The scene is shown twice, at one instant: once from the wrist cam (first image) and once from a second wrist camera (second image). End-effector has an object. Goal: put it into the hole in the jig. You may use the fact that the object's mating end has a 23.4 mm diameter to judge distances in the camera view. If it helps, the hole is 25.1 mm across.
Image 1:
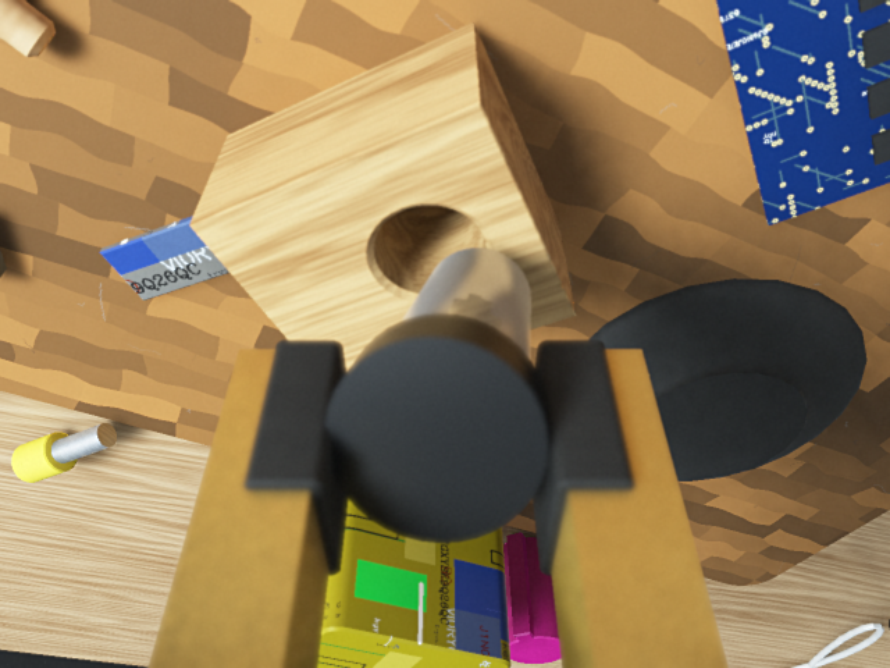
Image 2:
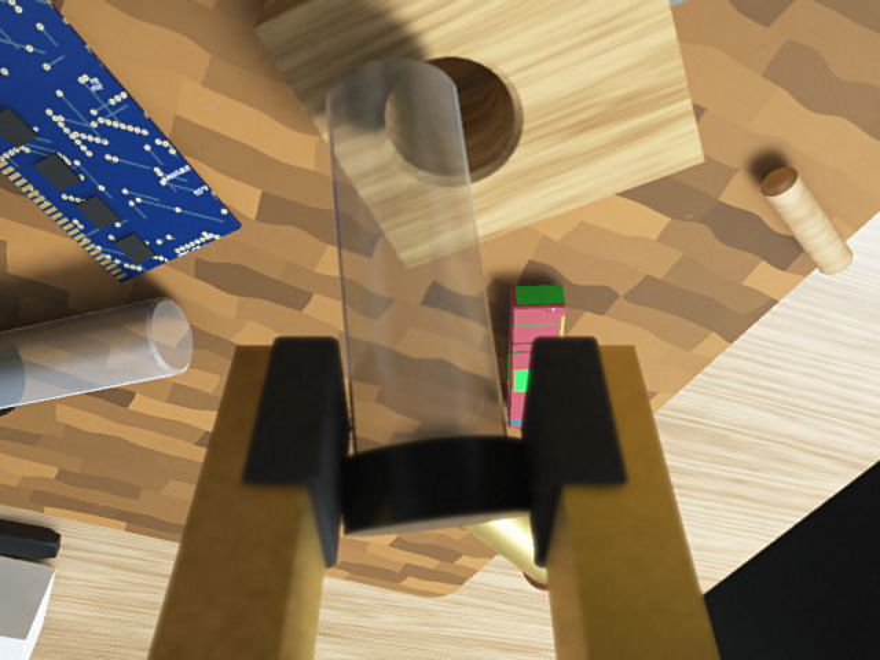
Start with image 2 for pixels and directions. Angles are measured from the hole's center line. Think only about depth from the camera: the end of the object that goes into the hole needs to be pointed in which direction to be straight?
Away from the camera

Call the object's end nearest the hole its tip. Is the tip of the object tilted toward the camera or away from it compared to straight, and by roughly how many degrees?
Toward the camera, 27°

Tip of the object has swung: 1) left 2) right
1

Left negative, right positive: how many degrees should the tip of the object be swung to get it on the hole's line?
8°

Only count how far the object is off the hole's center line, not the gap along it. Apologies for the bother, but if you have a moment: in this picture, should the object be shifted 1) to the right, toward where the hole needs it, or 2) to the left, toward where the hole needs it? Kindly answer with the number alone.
1

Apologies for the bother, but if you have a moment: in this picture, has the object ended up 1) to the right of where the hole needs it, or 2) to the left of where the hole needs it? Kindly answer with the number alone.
2

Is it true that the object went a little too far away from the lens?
No

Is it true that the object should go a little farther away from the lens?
Yes

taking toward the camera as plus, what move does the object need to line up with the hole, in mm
-7.2 mm
